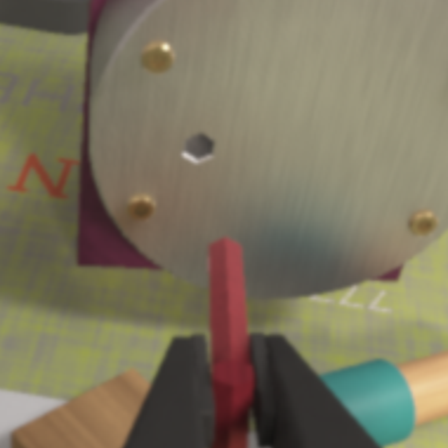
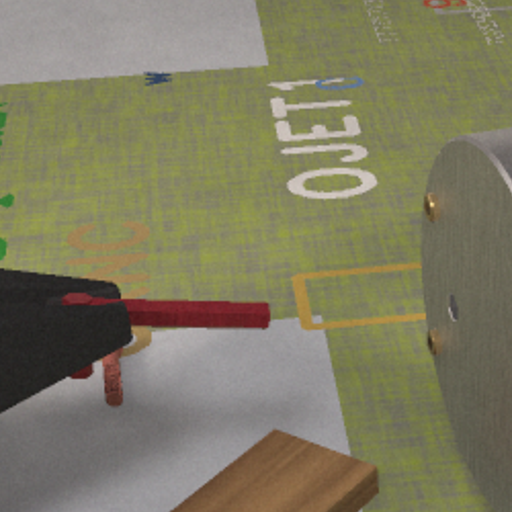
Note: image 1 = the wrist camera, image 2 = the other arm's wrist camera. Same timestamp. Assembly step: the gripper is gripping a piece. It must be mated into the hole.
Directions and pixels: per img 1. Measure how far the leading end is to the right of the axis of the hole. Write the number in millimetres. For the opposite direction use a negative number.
1.9
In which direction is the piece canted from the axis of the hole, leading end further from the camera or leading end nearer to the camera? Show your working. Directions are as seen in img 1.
If it were straight, the piece would be seen about 39° from end-on
It's seen about 28° from end-on
Its back end leans 39 - 28 = 11° nearer to the camera, so its leading end points further from the camera
Answer: Further
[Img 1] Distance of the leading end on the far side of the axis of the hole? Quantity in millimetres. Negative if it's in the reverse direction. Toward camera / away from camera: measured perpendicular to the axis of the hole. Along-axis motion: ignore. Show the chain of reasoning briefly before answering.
Img 1: leading end at (224, 252), hole at (199, 148)
Img 2: leading end at (268, 315), hole at (452, 307)
Let g be the gap along the axis, d the offset away from img 1's camera, and s the offset to the right in img 1
s ≈ 1.9 mm
In img 1 it looks 18.2 mm out along the axis: 0.54 g + 0.84 d - 0.01 s = 18.2
In img 2 it looks 40.8 mm out along the axis: 0.95 g + 0.08 d - 0.29 s = 40.8
Solving: g = 44.1 mm, d = -6.7 mm
Answer: -6.7
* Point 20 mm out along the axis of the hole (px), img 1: (206, 203)
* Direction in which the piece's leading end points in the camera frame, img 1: [0.05, -0.51, 0.86]
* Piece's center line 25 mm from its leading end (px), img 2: (154, 313)
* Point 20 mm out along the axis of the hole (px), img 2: (371, 322)
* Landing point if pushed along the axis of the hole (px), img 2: (452, 281)
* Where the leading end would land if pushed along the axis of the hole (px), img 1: (204, 120)
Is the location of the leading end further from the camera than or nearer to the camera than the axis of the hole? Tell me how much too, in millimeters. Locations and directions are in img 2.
Nearer, 3.5 mm
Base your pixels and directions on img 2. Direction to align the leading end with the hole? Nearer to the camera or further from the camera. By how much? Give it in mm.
Further, 3.5 mm
